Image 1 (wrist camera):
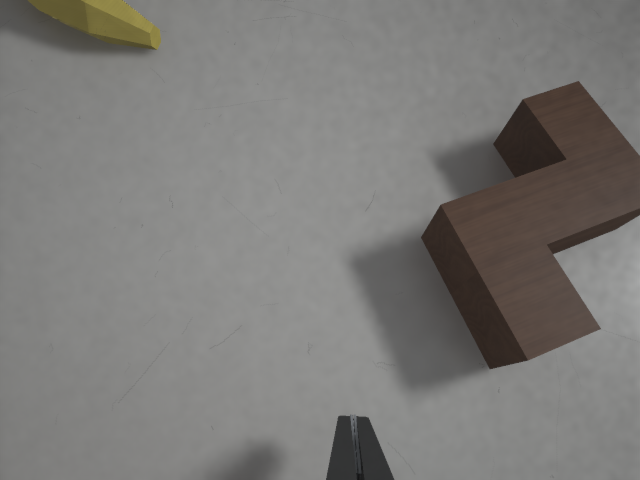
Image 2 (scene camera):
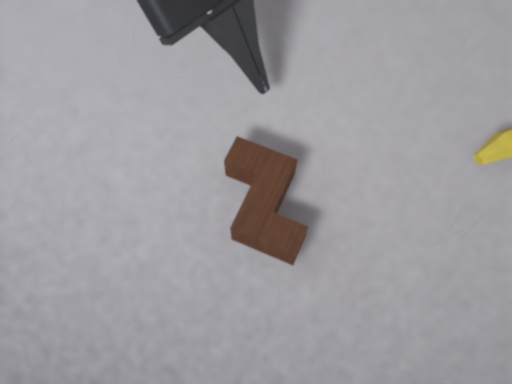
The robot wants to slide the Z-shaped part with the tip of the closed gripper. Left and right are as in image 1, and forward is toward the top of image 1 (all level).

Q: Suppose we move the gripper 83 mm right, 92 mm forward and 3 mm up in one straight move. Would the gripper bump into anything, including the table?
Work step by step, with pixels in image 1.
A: Path of the gripper's tip: [352, 423] to [573, 145]
Height above the table: 22 mm to 26 mm
After 55 mm, a finger hits the Z-shaped part at [479, 275].
Answer: Yes

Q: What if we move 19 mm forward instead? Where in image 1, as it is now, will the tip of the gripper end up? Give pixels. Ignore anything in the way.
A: [350, 353]
